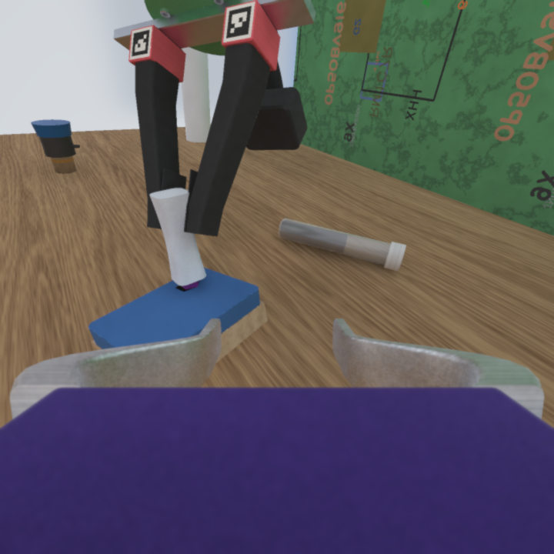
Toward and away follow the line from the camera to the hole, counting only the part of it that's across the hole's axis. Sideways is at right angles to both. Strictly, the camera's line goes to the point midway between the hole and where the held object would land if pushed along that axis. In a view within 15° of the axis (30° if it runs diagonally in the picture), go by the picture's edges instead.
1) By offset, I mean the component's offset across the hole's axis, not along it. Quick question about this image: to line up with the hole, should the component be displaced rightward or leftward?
It should be displaced leftward.

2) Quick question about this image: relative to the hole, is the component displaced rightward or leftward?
It's displaced rightward.

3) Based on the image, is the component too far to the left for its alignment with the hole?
No

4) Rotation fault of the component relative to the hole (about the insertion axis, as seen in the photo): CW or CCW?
CW

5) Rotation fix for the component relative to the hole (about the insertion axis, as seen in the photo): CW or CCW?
CCW
